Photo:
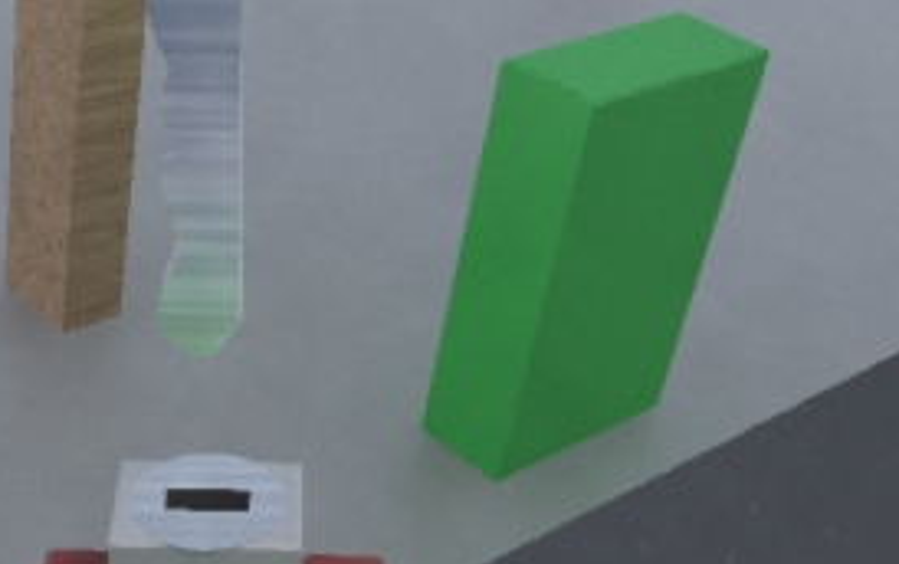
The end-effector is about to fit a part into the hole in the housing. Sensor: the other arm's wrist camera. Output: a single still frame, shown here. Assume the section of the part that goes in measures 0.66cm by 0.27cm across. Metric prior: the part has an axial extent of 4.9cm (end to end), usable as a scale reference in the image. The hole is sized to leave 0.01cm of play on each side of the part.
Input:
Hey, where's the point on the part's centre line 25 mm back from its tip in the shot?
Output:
[192, 37]
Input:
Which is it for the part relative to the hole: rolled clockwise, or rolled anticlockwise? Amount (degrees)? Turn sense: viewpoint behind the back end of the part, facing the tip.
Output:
clockwise, 1 degree
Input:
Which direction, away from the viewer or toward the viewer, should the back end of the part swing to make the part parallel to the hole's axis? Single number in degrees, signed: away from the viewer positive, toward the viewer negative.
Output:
0
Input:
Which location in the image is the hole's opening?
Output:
[207, 500]
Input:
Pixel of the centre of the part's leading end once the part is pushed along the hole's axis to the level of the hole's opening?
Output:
[202, 488]
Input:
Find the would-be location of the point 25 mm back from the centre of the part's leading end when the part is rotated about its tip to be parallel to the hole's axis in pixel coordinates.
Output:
[192, 36]
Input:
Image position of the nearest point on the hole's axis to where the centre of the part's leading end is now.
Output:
[204, 358]
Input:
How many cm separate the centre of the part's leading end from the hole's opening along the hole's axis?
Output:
1.4 cm
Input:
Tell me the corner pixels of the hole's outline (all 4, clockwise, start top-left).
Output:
[166, 488], [250, 490], [249, 512], [163, 510]
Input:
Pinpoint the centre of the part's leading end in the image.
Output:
[199, 346]
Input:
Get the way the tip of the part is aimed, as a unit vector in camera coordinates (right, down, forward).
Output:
[0.03, 0.82, 0.57]
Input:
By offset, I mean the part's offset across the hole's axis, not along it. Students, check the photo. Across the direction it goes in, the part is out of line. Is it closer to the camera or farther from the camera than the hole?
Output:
Farther
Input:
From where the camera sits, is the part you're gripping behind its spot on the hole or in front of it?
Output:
Behind
